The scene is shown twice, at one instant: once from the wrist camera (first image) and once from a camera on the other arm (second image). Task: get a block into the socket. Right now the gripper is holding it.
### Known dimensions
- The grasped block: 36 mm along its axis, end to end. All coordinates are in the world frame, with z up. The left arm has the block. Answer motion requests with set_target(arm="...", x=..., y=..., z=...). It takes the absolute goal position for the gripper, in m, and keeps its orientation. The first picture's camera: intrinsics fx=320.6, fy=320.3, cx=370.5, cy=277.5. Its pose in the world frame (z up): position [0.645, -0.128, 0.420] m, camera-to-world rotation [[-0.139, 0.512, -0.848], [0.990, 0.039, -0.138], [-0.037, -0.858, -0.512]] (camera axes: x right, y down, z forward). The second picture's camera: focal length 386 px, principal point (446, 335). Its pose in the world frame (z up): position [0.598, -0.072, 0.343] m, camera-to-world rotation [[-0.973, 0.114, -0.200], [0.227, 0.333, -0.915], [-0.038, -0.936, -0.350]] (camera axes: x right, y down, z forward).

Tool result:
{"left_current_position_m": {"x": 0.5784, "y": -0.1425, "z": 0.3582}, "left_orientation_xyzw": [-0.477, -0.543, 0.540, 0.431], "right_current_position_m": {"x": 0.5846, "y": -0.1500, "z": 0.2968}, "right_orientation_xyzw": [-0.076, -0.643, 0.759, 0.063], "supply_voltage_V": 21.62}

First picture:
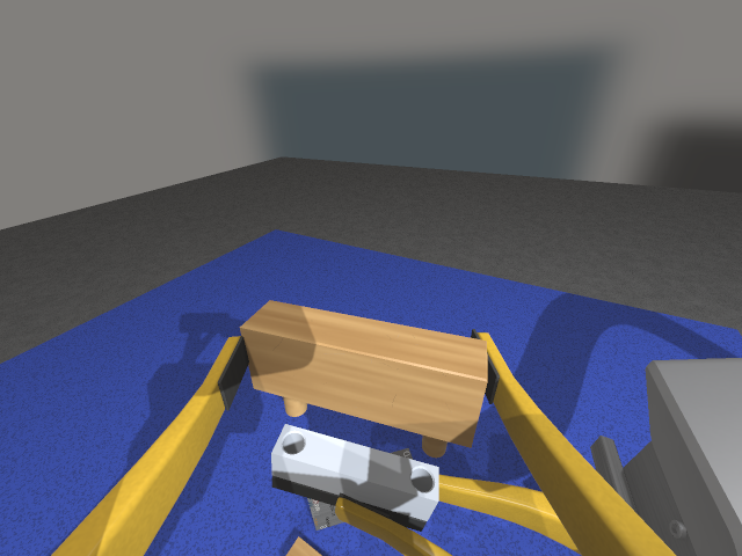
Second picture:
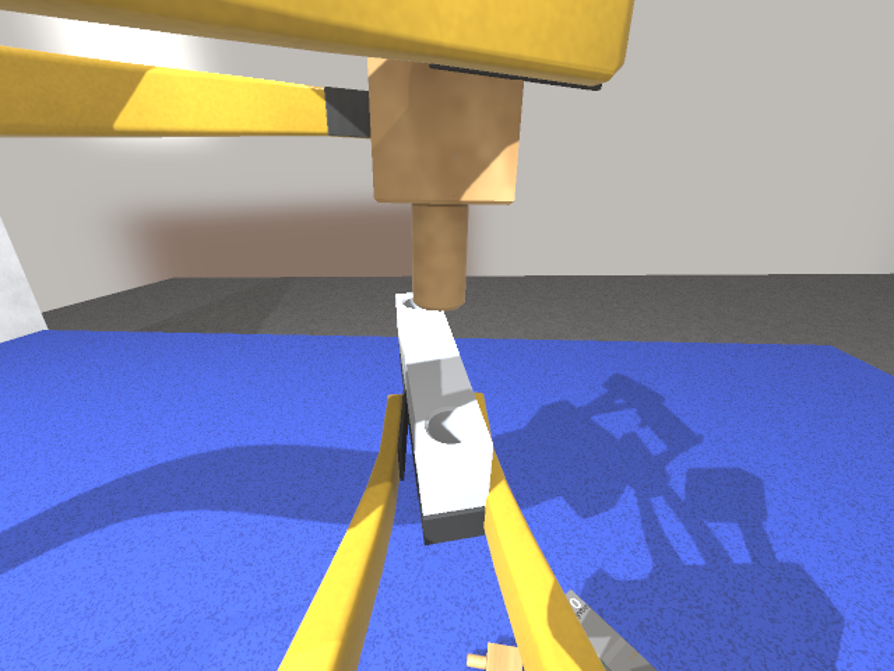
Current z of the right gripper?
0.2968
